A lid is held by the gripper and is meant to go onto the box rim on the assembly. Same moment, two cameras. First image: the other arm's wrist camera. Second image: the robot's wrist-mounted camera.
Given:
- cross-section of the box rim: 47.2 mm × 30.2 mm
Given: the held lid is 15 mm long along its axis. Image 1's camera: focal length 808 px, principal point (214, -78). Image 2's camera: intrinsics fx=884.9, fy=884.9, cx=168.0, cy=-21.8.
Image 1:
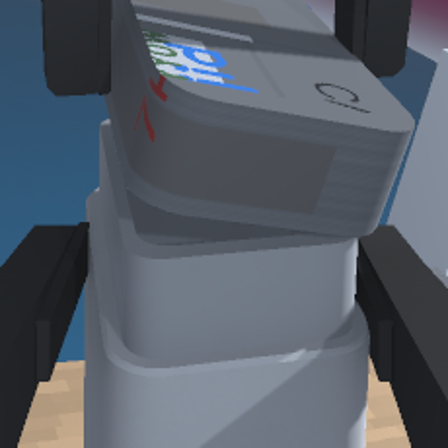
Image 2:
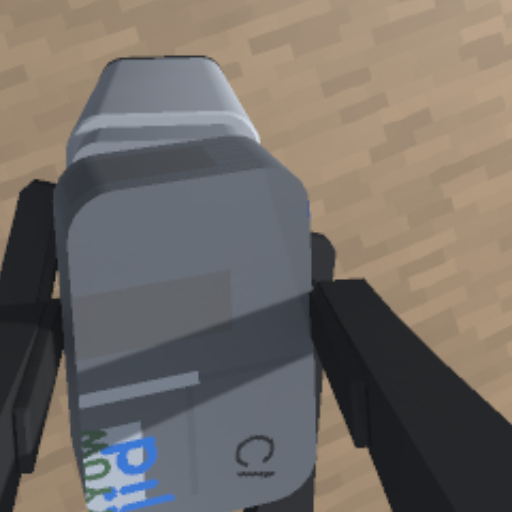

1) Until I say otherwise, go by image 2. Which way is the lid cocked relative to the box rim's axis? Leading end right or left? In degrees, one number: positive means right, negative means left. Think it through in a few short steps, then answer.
Leading end at (171, 301)
10 mm back along its center line: (189, 335)
If it were straight, that would be at (172, 328)
The difference has a component of 16.8 px right
At about 6.94 px/mm, that's 16.8 / 6.94 = 2.4 mm
Its rear end leans asin(2.4 / 10) = 14° that way, so its leading end points left
Final answer: -14

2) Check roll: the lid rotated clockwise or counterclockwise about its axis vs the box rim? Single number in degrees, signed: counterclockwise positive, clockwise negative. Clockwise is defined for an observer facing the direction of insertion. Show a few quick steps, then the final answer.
Across its leading end, its midline runs from (61, 322) to (275, 282)
Matched to the box rim, that would run from (61, 317) to (275, 286)
So it's rolled about 2° counterclockwise
Final answer: 2

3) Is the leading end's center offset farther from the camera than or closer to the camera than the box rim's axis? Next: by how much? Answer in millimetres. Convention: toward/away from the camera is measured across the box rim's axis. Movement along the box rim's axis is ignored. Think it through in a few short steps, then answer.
Image 2: leading end at (171, 301), box rim at (167, 283)
Image 1: leading end at (217, 121), box rim at (211, 169)
Let g be the gap along the axis, d the offset away from image 2's camera, and s the offset to the right in image 2
s ≈ 0.6 mm
In image 2 it looks 2.7 mm out along the axis: 0.34 g + 0.94 d - 0.01 s = 2.7
In image 1 it looks 6.7 mm out along the axis: 0.91 g - 0.4 d + 0.09 s = 6.7
Solving: g = 7.4 mm, d = 0.2 mm
Final answer: Farther, 0.2 mm

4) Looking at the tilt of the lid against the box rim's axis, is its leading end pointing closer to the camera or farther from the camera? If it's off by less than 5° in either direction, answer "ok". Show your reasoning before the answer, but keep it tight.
Leading end at (171, 301)
10 mm back along its center line: (189, 335)
If it were straight, that would be at (172, 328)
The difference has a component of 9.0 px farther from the camera
At about 6.89 px/mm, that's 9.0 / 6.89 = 1.3 mm
Its rear end leans asin(1.3 / 10) = 7° that way, so its leading end points closer to the camera
Final answer: Closer

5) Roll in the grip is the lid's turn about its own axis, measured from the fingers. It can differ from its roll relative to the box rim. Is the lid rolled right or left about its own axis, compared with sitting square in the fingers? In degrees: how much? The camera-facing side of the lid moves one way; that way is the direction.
Right, 1°
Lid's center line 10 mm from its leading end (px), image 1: (237, 60)
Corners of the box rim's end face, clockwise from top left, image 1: (97, 117), (265, 108), (369, 240), (127, 262)
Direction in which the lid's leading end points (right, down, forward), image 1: [-0.29, 0.94, 0.19]
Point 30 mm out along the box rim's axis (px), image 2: (169, 367)
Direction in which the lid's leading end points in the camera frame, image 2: [-0.26, -0.14, 0.96]
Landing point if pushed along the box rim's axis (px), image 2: (171, 284)
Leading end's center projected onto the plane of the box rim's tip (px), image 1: (215, 169)

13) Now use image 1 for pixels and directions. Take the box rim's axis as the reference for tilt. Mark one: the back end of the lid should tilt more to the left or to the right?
left

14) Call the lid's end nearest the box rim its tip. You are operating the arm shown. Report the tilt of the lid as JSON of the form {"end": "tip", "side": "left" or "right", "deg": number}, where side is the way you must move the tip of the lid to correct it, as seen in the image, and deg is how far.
{"end": "tip", "side": "right", "deg": 15}
